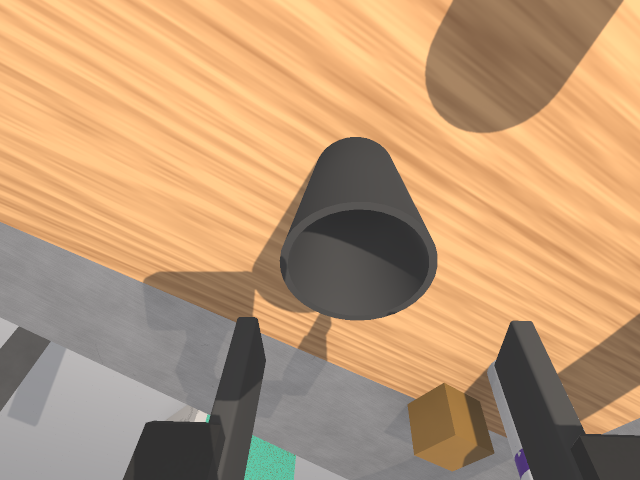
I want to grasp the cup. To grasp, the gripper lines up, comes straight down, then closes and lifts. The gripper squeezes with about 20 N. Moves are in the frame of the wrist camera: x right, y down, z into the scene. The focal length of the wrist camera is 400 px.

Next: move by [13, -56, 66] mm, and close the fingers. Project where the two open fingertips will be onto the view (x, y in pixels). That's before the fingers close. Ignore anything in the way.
[311, 182] and [464, 181]

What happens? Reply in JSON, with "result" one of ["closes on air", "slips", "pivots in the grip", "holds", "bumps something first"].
{"result": "bumps something first"}

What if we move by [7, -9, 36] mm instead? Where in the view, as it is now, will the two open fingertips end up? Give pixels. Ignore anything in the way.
[295, 293] and [477, 295]

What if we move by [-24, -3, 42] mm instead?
[217, 306] and [390, 308]
